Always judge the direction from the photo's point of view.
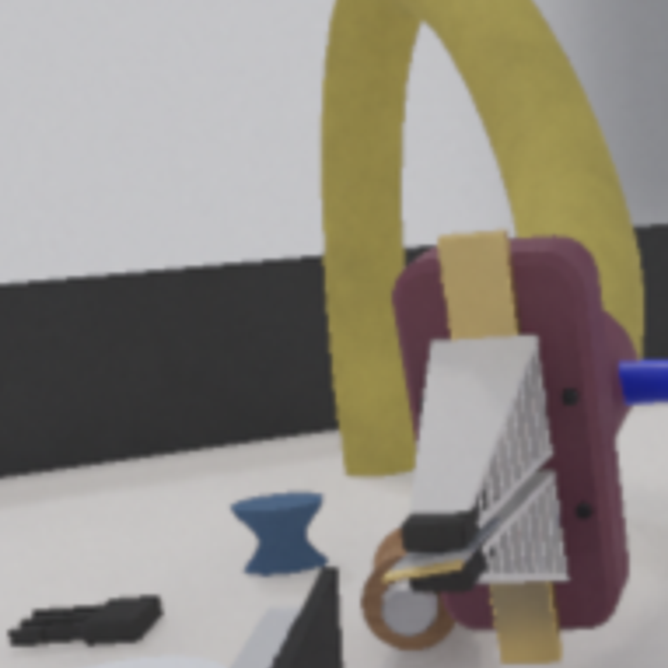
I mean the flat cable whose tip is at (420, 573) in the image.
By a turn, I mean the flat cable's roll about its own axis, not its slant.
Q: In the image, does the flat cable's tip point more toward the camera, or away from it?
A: Toward
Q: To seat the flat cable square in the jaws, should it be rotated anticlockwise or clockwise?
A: Clockwise
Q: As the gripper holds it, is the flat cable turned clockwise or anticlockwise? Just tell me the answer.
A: Anticlockwise
